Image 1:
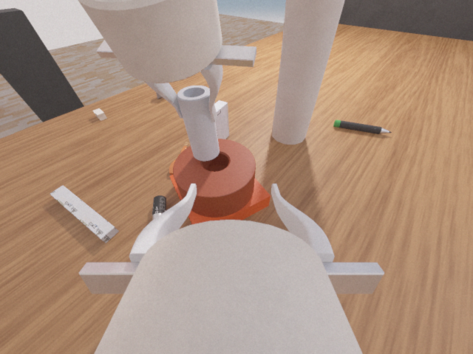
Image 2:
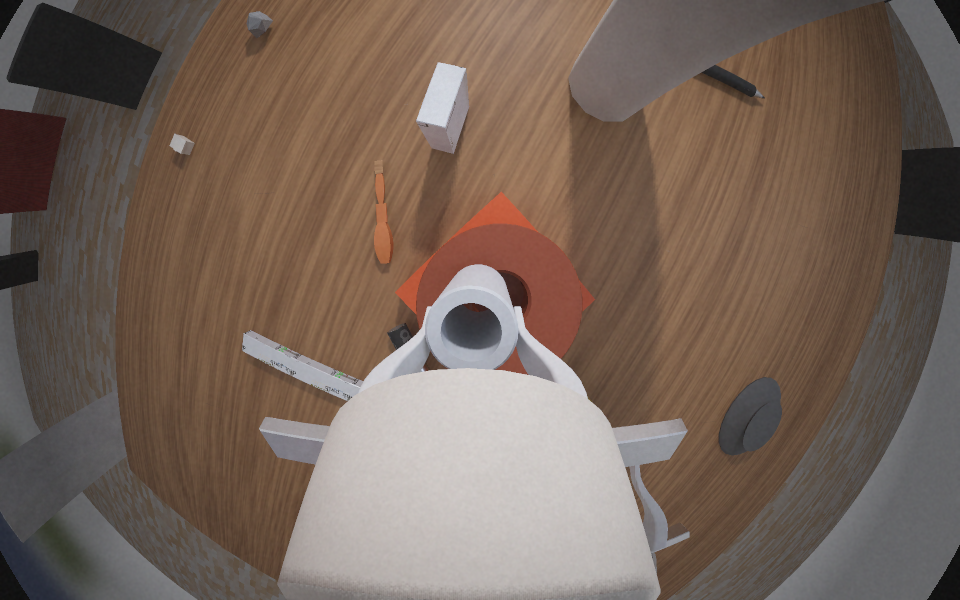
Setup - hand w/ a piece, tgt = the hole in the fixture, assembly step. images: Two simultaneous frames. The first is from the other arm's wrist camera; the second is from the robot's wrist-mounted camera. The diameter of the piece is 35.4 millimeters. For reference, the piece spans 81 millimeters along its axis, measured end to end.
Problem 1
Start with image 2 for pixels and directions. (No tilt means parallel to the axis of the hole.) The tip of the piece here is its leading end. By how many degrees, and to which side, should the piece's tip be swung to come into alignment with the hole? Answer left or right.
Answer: 1.8 degrees, left

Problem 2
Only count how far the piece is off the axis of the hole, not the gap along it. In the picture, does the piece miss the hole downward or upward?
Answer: It misses upward in the picture.

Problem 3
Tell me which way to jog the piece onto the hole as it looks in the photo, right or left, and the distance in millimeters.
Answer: Right, 13.9 millimeters

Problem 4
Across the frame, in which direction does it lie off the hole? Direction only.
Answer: left

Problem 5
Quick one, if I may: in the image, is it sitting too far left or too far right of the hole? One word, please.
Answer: left
